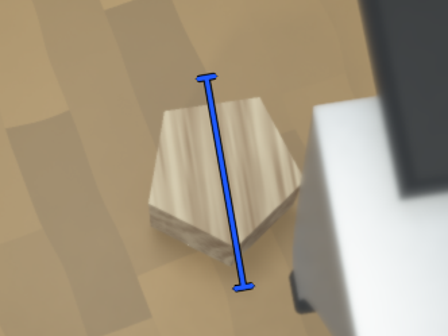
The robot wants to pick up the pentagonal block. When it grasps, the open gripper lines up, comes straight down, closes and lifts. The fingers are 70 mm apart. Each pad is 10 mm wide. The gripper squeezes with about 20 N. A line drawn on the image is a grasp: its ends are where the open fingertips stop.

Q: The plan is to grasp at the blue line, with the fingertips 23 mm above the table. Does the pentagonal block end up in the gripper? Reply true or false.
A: true
